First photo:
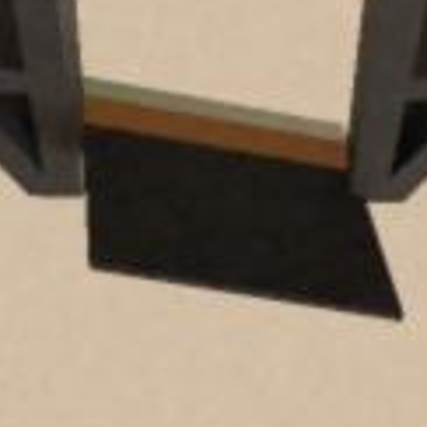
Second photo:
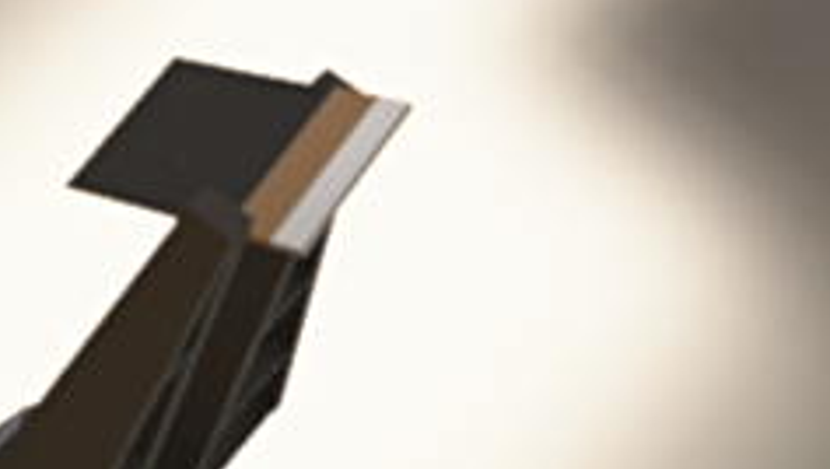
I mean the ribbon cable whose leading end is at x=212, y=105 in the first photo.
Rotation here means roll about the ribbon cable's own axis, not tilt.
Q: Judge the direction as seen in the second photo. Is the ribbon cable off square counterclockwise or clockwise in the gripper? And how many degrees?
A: Counterclockwise, 12°
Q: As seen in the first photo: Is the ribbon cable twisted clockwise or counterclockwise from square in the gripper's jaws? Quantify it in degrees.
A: Clockwise, 12°
